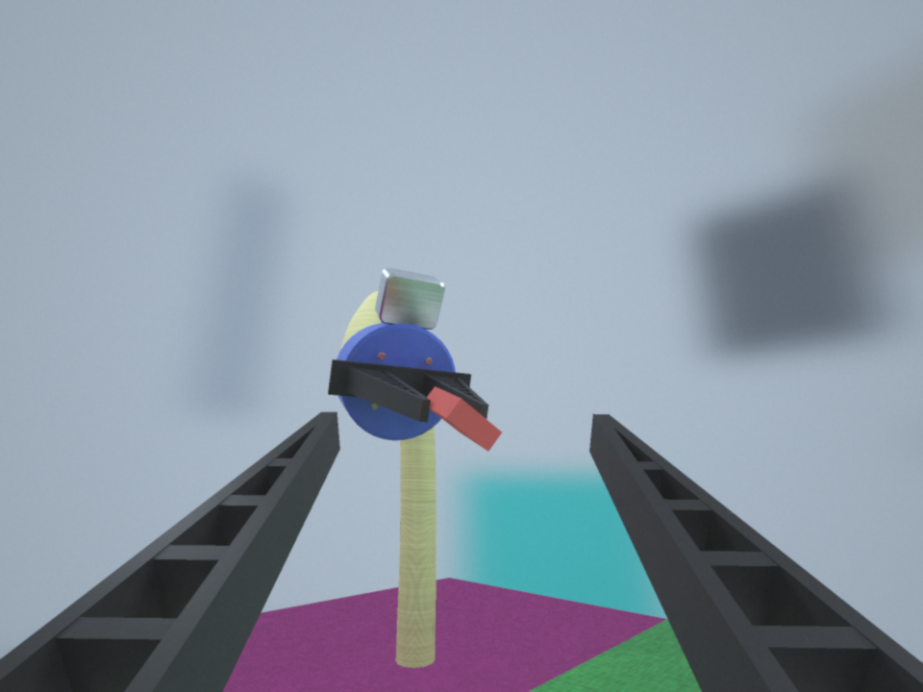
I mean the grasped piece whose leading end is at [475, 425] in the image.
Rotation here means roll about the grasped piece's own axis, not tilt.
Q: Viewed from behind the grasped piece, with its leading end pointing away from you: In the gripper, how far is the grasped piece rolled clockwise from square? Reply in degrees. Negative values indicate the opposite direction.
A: -32
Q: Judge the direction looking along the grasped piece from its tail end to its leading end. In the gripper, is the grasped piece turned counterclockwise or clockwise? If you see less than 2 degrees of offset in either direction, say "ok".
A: counterclockwise
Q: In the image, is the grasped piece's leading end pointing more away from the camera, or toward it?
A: toward
